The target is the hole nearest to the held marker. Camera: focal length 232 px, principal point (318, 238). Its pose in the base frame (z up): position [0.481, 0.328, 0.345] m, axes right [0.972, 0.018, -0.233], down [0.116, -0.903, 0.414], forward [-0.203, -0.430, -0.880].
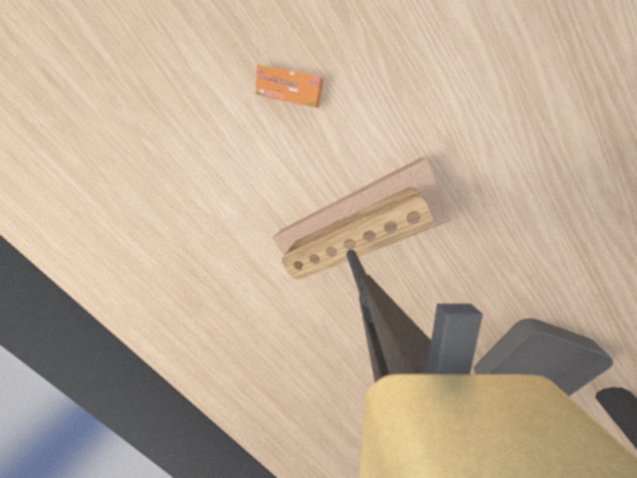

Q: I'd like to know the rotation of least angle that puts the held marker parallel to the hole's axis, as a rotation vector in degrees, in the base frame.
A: [10, -13, 0]

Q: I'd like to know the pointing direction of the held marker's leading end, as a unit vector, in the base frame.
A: [-0.23, -0.17, -0.96]

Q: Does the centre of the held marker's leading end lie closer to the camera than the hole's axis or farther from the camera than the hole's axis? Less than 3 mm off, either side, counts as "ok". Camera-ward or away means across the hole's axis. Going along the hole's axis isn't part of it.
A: ok

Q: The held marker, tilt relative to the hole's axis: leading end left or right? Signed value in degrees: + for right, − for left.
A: -11

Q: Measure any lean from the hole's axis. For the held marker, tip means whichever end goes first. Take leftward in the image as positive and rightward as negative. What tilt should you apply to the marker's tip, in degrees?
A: -11°

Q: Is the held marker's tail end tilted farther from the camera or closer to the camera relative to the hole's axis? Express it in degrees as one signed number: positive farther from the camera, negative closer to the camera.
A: -12

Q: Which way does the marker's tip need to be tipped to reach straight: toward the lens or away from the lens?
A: Toward the lens, by 12°.

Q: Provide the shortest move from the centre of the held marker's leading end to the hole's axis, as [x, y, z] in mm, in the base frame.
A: [0.0, 1.4, 0.0]

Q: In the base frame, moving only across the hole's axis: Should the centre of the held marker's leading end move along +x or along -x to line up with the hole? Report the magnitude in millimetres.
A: 0.0 mm
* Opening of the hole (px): (349, 244)
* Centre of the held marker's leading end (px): (348, 248)
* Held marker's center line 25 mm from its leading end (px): (351, 255)
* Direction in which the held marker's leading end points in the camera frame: [0.00, -0.27, 0.96]
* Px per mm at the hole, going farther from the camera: 0.7
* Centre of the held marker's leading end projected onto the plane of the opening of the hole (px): (349, 245)
